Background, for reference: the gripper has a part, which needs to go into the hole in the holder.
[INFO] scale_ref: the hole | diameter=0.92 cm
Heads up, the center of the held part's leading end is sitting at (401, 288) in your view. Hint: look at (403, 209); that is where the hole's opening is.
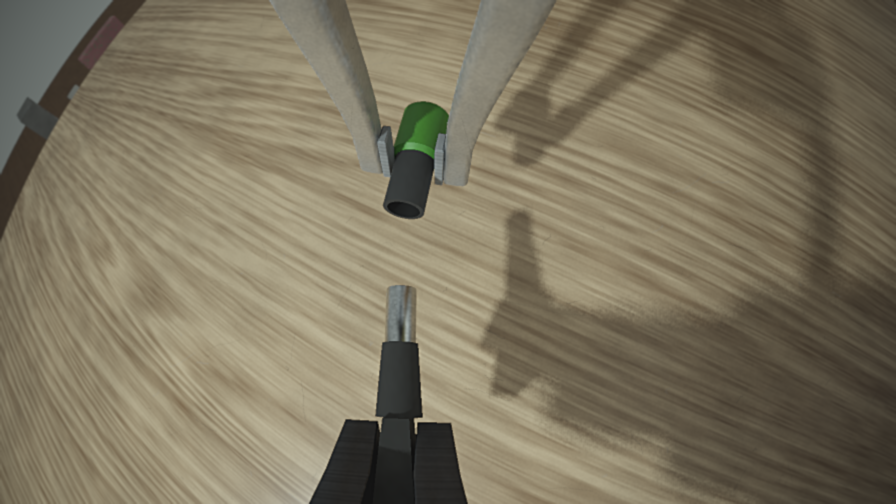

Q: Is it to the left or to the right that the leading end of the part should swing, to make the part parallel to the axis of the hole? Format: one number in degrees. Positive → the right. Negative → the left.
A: 10
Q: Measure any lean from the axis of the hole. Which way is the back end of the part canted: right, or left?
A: It's canted right.
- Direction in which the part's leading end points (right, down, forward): [0.00, -0.94, 0.34]
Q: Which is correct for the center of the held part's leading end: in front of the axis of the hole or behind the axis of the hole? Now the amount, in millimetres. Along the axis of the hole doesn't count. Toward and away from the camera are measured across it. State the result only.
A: 7.9 mm behind
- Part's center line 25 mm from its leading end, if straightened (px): (383, 378)
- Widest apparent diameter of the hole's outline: 34 px
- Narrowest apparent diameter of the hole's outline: 14 px
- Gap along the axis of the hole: 19.6 mm
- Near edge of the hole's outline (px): (404, 202)
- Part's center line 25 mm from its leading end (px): (399, 380)
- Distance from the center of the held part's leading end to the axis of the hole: 9.0 mm
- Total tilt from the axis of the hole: 10°
